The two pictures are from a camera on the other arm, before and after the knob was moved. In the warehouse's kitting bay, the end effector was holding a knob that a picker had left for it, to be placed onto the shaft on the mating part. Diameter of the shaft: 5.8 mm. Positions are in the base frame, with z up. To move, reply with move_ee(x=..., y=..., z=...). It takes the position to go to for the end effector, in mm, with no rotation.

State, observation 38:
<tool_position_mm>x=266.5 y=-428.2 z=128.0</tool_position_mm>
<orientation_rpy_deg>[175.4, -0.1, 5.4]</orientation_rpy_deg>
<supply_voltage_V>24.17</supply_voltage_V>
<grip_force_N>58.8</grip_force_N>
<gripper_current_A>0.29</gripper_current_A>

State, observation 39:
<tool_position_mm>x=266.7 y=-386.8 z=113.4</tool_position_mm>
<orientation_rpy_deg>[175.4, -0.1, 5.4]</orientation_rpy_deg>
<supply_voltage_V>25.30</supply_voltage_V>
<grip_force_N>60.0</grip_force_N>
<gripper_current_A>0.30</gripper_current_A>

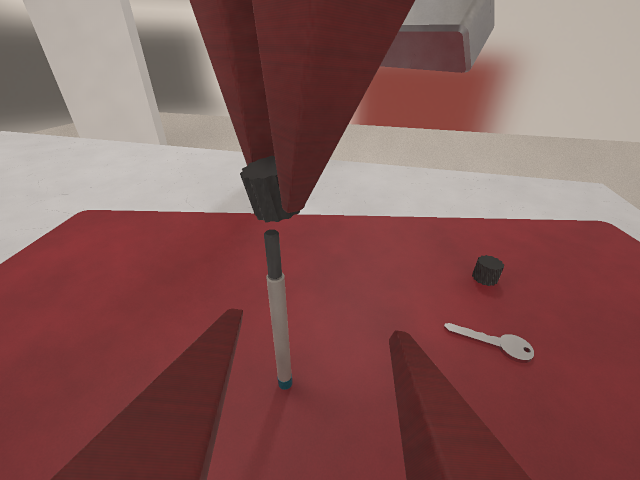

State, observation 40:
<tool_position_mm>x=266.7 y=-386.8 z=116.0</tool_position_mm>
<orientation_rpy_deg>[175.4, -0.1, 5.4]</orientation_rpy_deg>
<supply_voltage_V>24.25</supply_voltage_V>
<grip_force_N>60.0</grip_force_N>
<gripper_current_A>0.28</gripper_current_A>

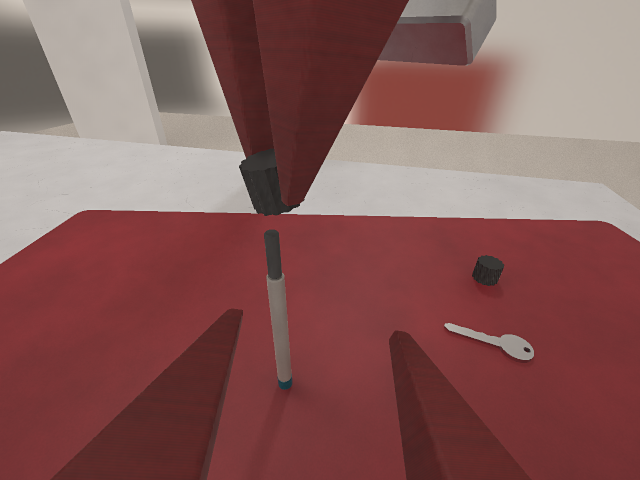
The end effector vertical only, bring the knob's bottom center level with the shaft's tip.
move_ee(x=266.7, y=-386.8, z=104.1)
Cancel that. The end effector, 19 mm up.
move_ee(x=266.7, y=-386.8, z=135.0)
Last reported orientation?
[175.4, -0.1, 5.4]
